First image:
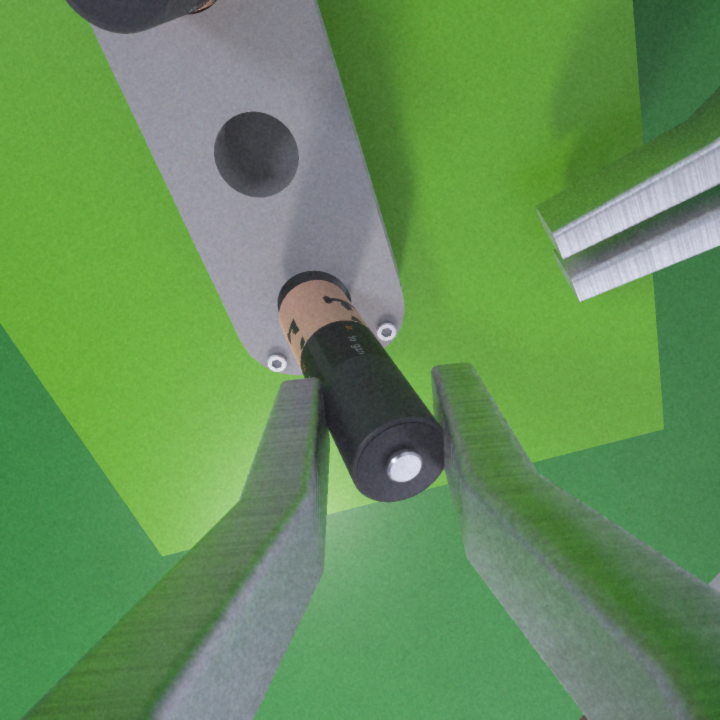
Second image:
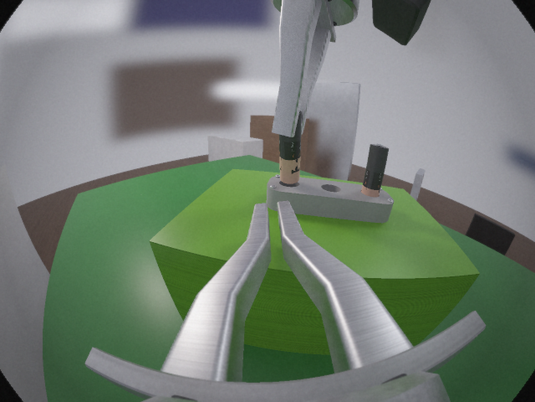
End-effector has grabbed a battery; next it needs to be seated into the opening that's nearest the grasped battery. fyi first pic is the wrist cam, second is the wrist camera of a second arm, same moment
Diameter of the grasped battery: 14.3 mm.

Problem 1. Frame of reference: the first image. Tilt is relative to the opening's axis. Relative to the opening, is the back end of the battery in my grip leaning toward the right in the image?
Yes

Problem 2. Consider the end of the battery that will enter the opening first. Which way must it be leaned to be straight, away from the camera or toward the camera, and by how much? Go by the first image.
Toward the camera, 4°

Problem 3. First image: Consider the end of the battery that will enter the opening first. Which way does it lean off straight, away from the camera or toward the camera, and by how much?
Away from the camera, 4°
